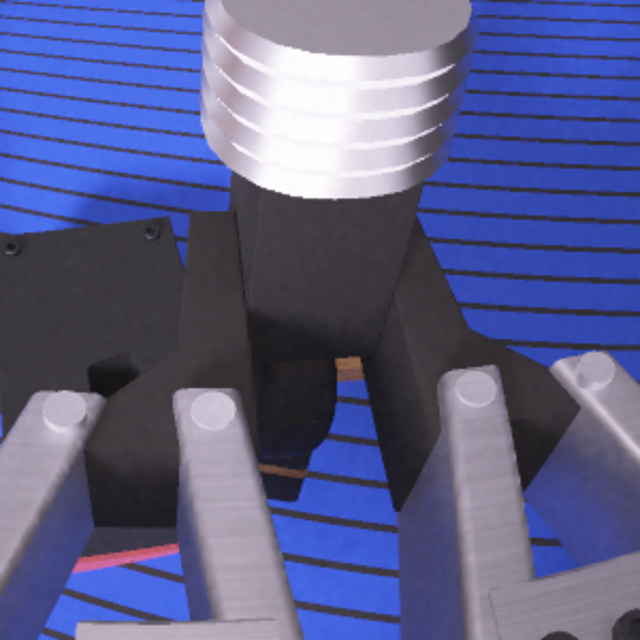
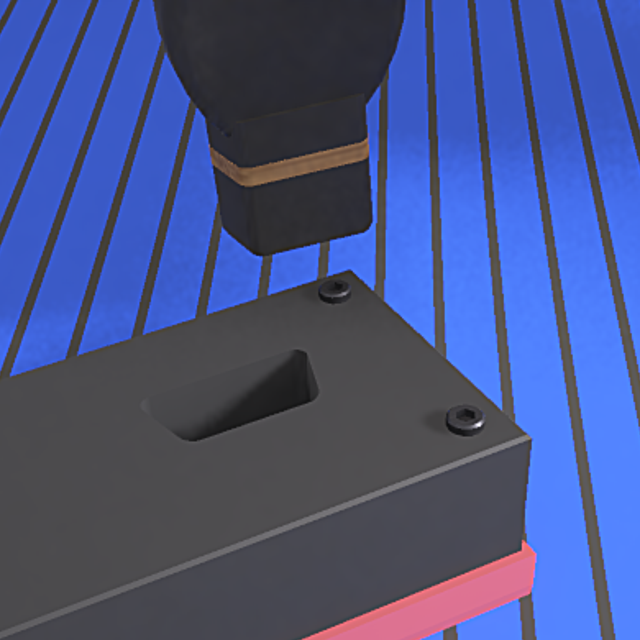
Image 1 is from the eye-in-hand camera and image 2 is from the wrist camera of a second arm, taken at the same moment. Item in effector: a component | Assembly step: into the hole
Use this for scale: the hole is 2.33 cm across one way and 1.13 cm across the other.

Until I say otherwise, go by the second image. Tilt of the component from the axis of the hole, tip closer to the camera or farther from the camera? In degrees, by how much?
farther, 0.8°
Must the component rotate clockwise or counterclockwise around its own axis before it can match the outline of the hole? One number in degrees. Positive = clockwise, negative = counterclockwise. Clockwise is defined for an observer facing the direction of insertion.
-10.8
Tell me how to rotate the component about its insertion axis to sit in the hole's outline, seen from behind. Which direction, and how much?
Counterclockwise, 10.8 degrees
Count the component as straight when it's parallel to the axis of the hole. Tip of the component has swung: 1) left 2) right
2
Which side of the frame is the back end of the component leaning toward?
Left
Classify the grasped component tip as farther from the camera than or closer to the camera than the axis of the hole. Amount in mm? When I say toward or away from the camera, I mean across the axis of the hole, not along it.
farther, 30 mm
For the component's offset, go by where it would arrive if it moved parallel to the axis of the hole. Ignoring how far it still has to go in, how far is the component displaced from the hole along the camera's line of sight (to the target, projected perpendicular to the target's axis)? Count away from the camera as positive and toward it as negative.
+30 mm
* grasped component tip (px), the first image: (264, 454)
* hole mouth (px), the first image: (119, 398)
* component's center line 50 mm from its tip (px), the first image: (296, 285)
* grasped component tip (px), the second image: (304, 228)
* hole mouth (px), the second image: (237, 396)
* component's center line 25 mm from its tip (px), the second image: (286, 60)
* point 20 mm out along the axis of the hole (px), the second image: (222, 259)
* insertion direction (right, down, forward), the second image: [0.10, 0.79, 0.60]
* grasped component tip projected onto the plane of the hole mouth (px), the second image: (307, 267)
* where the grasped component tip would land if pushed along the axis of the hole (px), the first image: (260, 468)
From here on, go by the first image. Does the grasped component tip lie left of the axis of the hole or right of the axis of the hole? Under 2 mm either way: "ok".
right
